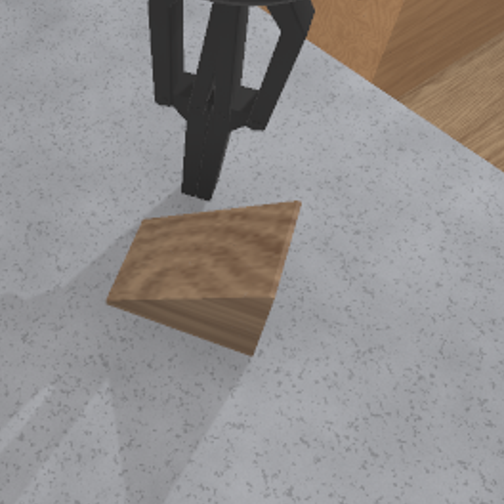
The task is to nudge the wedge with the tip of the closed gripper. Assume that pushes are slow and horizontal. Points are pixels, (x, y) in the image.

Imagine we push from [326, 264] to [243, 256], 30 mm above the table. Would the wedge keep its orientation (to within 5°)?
Yes
